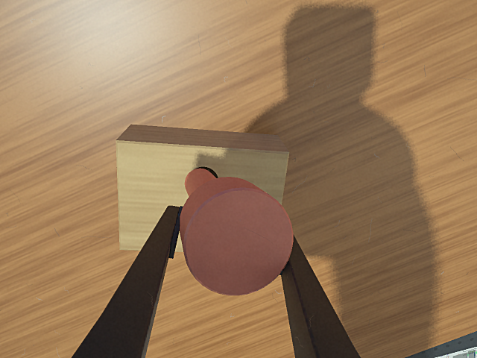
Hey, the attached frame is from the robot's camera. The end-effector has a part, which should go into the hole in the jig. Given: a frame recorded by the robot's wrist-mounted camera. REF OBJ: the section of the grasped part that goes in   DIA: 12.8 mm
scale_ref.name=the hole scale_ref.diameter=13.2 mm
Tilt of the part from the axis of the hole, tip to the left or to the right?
left
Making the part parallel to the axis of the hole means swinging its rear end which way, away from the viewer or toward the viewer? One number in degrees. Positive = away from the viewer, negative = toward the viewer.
13
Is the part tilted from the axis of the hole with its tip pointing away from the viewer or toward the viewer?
away
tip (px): (199, 183)
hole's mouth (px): (203, 181)
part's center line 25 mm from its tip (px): (207, 195)
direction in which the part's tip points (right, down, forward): [-0.22, -0.16, 0.96]
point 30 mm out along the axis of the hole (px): (201, 212)
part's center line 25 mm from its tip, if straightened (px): (197, 209)
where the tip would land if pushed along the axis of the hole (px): (200, 180)
